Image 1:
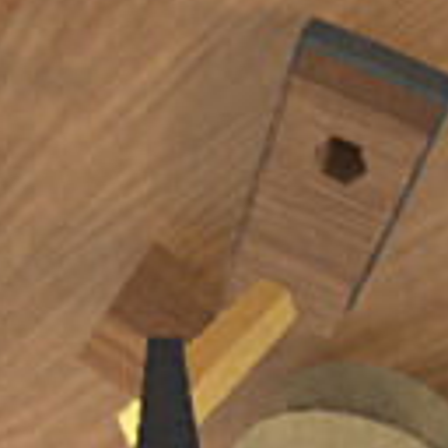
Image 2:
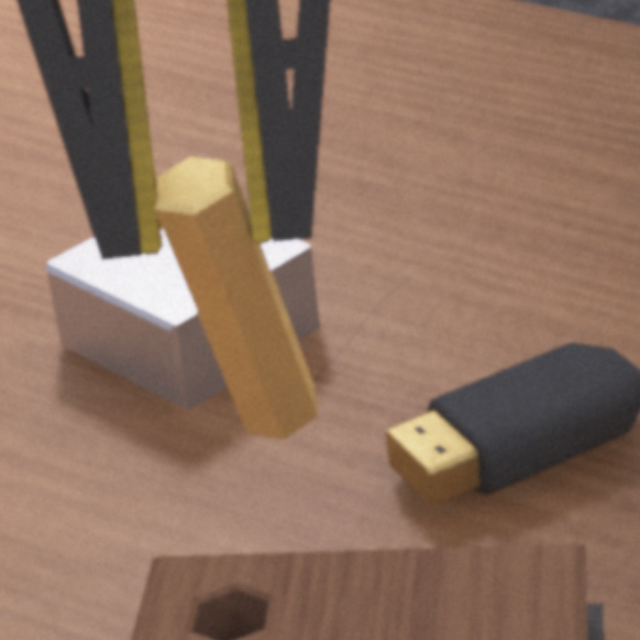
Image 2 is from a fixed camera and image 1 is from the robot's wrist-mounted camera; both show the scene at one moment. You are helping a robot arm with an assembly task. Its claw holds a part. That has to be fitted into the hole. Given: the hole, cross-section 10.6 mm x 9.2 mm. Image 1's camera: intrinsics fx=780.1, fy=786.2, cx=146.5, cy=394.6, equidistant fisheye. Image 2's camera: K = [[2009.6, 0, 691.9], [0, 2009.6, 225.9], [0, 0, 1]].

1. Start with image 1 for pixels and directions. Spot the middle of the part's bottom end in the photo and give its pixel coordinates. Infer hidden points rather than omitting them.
(271, 303)

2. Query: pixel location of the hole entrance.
(339, 161)

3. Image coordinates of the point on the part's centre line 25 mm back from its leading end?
(193, 382)

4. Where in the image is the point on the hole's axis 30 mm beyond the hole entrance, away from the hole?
(293, 257)

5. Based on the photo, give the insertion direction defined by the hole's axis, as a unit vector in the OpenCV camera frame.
[0.42, -0.71, 0.57]

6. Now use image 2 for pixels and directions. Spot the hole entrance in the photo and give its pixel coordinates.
(230, 613)

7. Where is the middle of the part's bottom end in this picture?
(282, 413)

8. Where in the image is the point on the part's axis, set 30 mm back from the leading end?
(211, 232)

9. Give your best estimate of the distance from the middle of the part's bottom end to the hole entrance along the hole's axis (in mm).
31.6 mm

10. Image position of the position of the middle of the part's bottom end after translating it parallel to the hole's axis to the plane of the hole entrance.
(307, 612)

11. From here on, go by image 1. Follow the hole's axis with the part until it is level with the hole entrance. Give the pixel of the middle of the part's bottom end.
(321, 199)

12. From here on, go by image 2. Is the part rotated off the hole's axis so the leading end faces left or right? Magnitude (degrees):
right, 10.3°

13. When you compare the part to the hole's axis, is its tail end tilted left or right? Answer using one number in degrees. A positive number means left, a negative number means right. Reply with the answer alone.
10.3

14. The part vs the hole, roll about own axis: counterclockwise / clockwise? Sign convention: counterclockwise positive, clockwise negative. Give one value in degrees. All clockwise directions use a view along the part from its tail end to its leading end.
9.1

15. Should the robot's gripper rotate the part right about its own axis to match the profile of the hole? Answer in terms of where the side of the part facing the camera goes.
no

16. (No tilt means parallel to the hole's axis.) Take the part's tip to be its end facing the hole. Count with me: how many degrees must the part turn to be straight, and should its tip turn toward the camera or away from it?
9.1 degrees, toward the camera.

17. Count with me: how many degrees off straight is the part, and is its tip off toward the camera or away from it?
9.1 degrees, away from the camera.
